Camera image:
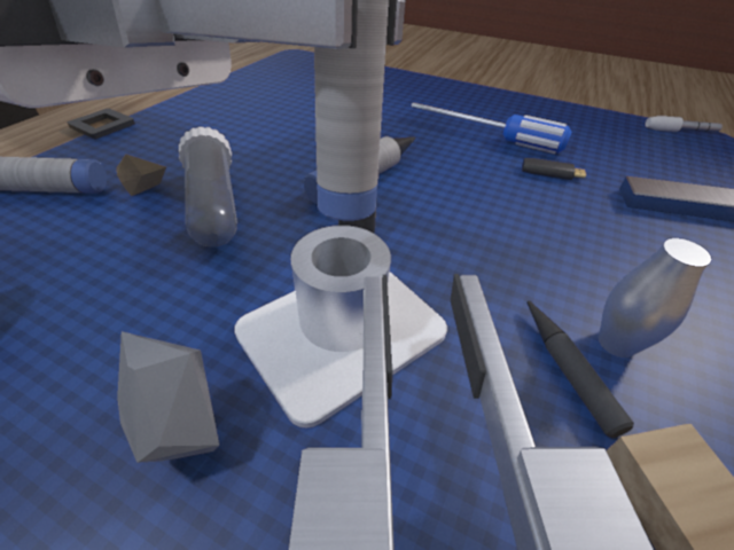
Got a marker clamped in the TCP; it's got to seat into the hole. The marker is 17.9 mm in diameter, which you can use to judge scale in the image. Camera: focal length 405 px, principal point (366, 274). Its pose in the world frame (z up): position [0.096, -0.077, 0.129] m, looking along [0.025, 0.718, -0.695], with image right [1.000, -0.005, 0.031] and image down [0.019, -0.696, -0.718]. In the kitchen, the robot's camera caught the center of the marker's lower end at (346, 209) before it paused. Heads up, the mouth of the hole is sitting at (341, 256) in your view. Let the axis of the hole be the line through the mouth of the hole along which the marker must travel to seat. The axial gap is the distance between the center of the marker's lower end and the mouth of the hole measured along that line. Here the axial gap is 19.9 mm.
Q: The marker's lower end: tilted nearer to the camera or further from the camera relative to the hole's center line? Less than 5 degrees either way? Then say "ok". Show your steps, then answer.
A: If it were straight, the marker would be seen about 55° from end-on
It's seen about 66° from end-on
Its top leans 66 - 55 = 11° further from the camera, so its lower end points nearer to the camera
So: nearer

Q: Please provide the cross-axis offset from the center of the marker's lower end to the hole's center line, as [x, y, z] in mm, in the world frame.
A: [-2.1, 0.7, 0.0]

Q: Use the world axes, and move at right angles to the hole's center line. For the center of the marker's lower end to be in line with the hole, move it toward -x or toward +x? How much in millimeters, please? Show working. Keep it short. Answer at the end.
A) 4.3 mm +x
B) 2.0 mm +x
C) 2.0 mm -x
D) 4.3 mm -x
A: Move to the right ≈ -2.0 mm, along [1.00, 0.04, 0.00]
Move further from the camera ≈ 0.8 mm, along [-0.04, 1.00, 0.00]
x: -2.0 × 1.0 + 0.8 × -0.04 = -2.0 mm
So: C

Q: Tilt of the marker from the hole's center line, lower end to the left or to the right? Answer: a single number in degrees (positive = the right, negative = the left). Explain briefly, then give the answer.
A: Lower end at (346, 209)
30 mm back along its center line: (348, 106)
If it were straight, that would be at (346, 113)
The difference has a component of 2.6 px to the right
At about 3.79 px/mm, that's 2.6 / 3.79 = 0.7 mm
Its top leans asin(0.7 / 30) = 1° that way, so its lower end points to the left
So: -1

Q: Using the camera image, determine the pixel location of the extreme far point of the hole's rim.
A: (341, 237)

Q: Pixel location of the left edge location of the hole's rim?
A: (311, 256)

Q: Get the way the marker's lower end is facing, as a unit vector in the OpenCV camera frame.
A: [-0.04, 0.84, 0.54]

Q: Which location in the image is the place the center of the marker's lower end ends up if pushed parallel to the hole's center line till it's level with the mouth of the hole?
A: (347, 257)

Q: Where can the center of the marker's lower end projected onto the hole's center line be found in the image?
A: (340, 208)
